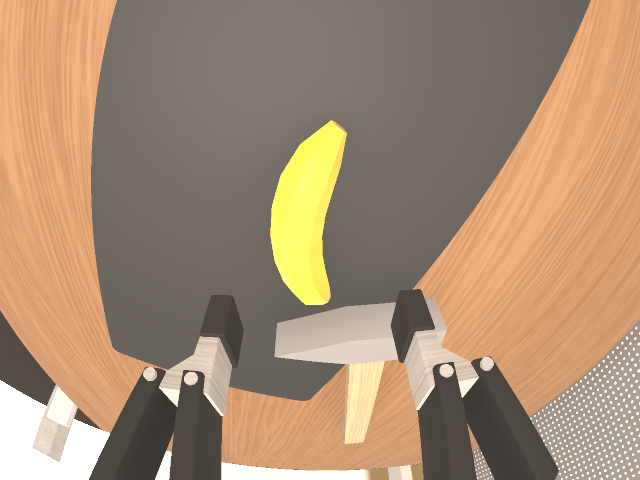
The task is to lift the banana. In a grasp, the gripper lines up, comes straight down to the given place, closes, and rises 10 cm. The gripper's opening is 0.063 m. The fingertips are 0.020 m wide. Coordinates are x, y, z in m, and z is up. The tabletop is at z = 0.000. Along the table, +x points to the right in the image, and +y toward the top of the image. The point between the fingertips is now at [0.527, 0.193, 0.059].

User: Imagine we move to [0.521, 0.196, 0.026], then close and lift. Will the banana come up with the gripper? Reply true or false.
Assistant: false

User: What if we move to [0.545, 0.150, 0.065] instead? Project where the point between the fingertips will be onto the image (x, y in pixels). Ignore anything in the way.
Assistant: [353, 374]

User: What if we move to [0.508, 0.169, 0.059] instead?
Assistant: [275, 346]
